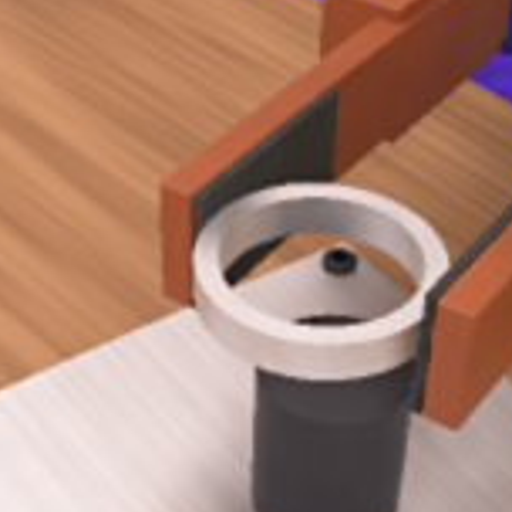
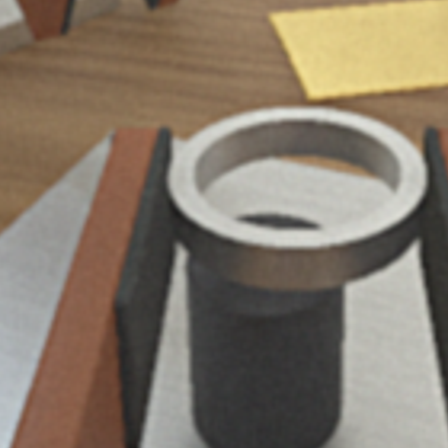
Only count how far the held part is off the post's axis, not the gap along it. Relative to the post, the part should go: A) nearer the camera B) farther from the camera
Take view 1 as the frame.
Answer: A
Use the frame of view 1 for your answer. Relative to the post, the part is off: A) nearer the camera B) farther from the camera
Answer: B
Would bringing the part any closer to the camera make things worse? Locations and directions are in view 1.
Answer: No
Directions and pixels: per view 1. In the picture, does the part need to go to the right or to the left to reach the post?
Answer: It needs to go to the right.
